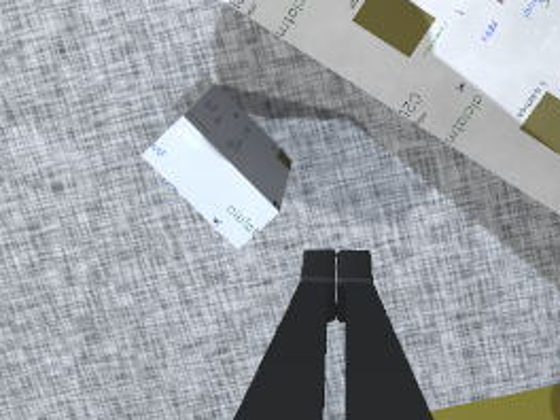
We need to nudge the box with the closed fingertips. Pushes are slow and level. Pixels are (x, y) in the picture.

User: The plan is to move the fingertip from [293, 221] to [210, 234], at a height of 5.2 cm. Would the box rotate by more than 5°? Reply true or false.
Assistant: true
